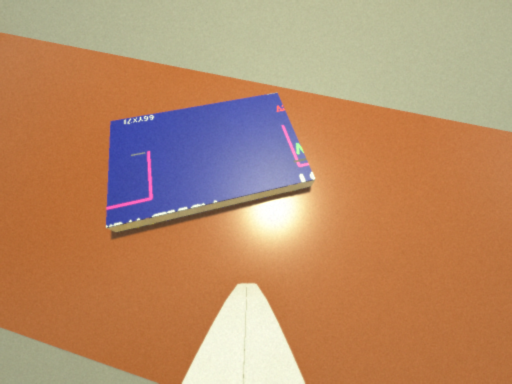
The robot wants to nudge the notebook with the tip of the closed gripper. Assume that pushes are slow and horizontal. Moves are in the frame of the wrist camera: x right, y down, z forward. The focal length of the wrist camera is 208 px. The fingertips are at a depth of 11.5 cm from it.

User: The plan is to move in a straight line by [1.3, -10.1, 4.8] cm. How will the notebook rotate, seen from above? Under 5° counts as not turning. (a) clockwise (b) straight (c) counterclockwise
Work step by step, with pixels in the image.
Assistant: The push goes from [247, 287] to [266, 130].
In the image, it goes mostly up.
The center of mass is at [208, 153].
The push's line passes right of the center of mass.
Pushing up, right of the center of mass, turns it counterclockwise.
Answer: c

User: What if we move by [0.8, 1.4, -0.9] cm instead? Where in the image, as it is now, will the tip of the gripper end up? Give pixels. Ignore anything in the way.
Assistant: [262, 322]
